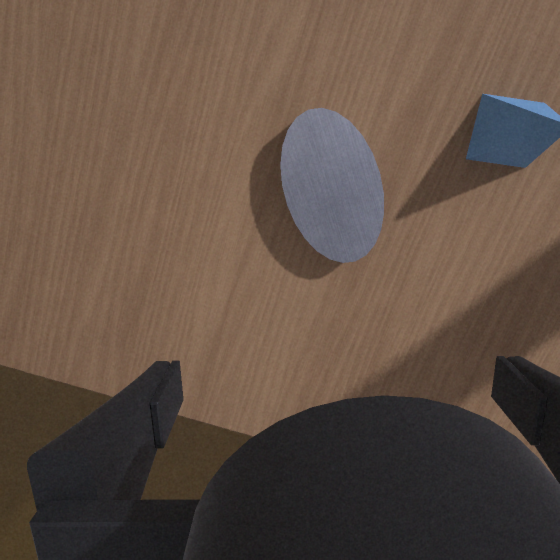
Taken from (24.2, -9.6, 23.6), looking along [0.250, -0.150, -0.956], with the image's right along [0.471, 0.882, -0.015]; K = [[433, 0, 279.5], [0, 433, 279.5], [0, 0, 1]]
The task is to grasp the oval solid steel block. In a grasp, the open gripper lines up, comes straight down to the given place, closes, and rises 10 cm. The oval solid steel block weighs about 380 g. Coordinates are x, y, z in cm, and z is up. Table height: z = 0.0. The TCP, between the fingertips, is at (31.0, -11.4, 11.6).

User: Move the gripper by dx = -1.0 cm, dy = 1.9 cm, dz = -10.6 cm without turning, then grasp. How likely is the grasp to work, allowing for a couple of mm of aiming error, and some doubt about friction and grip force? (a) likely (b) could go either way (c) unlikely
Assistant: b
